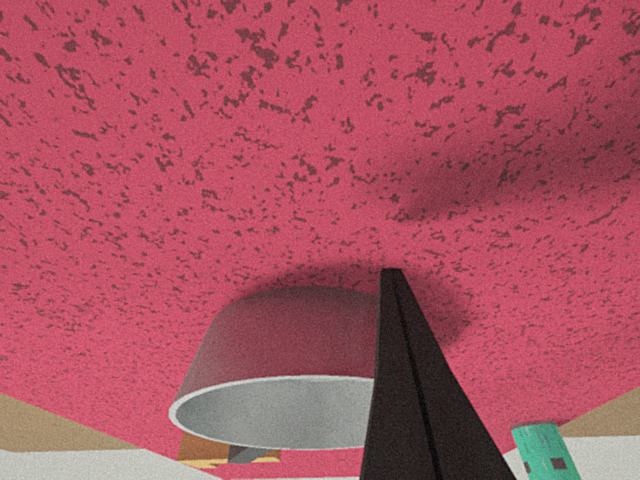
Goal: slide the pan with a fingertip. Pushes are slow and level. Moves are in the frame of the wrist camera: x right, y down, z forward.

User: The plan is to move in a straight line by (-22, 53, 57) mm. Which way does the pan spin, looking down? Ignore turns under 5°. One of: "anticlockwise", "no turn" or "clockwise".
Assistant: no turn
